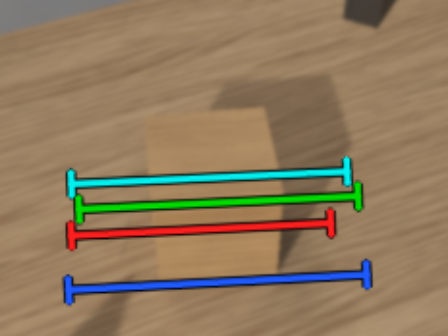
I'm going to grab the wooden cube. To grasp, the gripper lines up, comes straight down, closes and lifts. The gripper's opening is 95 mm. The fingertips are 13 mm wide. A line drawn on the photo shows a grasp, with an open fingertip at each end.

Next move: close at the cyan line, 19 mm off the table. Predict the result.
It's held firmly, and lifts cleanly.
